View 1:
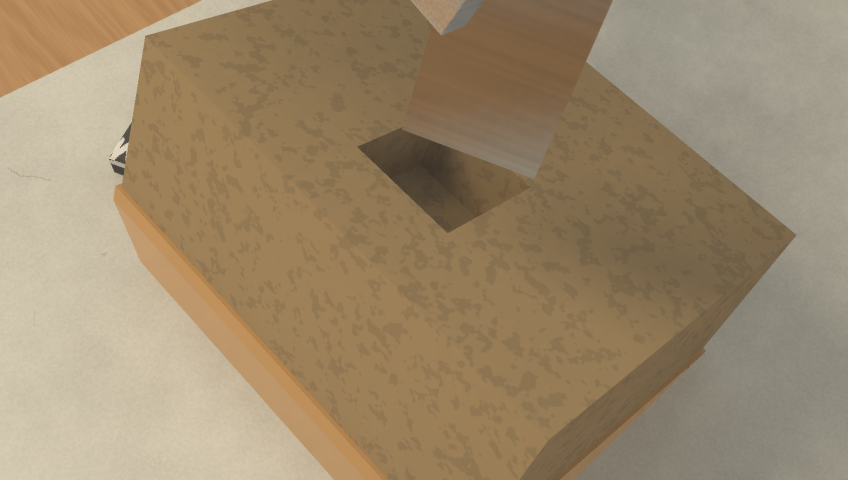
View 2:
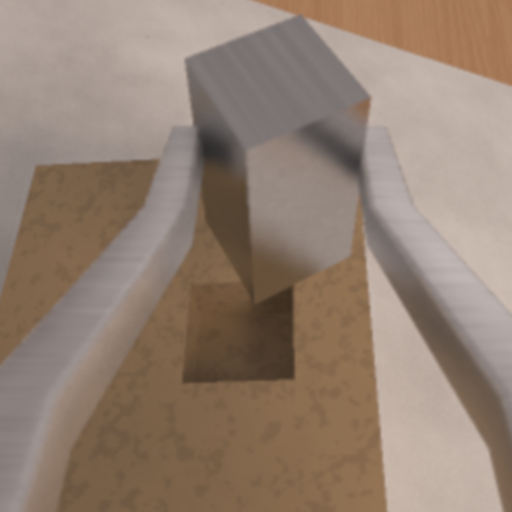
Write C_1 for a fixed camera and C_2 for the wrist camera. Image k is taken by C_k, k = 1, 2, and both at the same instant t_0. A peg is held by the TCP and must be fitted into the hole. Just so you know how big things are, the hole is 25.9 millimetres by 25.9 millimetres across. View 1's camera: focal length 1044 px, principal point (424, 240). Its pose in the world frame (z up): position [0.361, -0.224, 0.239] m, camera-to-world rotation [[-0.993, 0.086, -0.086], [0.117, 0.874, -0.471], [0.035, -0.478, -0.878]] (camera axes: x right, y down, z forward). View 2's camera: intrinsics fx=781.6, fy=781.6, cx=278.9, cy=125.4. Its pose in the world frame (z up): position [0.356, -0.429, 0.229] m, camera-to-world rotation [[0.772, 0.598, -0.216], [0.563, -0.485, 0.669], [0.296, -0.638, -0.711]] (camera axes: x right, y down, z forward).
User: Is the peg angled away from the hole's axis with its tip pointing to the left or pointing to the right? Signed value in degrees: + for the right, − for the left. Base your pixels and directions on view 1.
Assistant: 4
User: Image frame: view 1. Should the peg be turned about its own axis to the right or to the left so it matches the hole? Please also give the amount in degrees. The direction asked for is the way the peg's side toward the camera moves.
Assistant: 29 degrees left
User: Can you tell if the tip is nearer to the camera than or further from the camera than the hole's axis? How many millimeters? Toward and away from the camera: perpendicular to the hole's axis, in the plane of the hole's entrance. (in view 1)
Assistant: 13 mm nearer
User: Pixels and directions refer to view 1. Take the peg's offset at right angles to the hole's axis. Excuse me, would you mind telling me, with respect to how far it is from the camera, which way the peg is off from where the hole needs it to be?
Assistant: Too near the camera
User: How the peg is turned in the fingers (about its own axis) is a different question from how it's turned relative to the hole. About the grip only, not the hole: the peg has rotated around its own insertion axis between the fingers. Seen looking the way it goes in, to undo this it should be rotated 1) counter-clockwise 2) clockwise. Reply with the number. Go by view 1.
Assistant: 2
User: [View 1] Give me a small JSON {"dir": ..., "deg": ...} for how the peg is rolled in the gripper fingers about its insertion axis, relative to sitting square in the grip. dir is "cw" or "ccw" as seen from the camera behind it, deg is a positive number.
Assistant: {"dir": "ccw", "deg": 29}
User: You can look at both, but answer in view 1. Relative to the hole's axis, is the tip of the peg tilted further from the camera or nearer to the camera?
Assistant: further
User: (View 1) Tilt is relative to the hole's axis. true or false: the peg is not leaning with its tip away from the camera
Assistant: false
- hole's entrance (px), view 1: (445, 167)
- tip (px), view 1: (484, 112)
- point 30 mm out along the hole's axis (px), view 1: (499, 49)
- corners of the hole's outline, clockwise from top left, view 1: (356, 146), (443, 109), (530, 187), (447, 233)
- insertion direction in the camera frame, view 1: [-0.31, 0.66, 0.68]
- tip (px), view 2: (276, 238)
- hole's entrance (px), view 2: (239, 329)
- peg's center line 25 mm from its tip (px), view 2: (276, 170)
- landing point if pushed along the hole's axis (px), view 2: (285, 296)
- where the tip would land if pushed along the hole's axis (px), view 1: (437, 213)
